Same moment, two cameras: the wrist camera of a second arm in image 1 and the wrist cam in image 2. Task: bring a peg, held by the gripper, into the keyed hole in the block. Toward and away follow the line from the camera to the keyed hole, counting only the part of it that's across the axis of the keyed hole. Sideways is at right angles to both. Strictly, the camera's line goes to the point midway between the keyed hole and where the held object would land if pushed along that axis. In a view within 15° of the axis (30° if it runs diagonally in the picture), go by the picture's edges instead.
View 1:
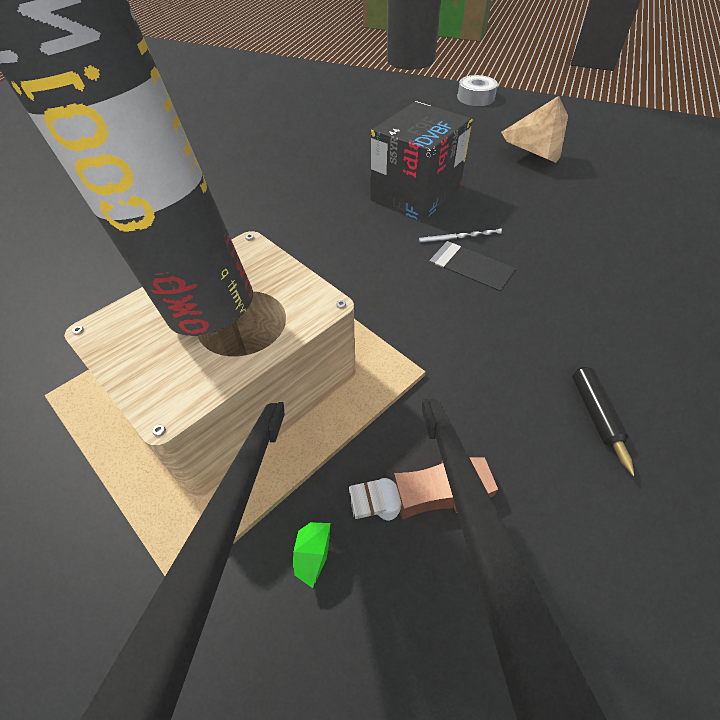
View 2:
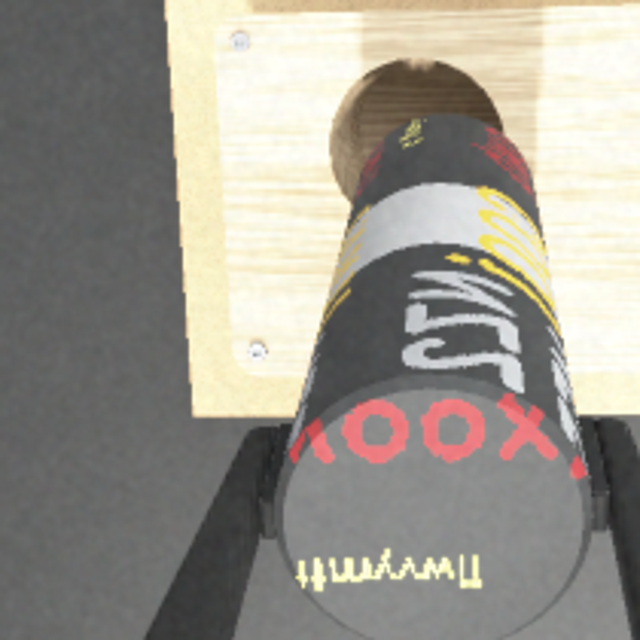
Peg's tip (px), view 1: x=210, y=306
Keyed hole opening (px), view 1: x=241, y=321
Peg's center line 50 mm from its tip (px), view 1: x=147, y=187
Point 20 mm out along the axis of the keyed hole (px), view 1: x=230, y=285
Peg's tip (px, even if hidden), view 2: x=446, y=200
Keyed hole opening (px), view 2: x=416, y=148
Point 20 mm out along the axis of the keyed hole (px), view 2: x=406, y=158
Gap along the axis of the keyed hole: 6 mm
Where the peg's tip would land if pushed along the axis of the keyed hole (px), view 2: x=448, y=196
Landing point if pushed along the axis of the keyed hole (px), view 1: x=215, y=317

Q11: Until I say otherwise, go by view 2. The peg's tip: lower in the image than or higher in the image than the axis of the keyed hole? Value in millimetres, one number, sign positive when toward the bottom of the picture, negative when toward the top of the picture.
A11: 10

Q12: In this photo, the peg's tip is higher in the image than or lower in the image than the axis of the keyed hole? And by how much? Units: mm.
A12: Lower, 10 mm

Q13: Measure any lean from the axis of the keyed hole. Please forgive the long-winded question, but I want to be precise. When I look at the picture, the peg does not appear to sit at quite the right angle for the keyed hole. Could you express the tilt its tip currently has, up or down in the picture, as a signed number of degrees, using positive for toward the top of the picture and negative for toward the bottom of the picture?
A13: +9°

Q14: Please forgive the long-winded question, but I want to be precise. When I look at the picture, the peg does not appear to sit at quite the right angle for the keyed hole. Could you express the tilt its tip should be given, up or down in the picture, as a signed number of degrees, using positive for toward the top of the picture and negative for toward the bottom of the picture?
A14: -9°
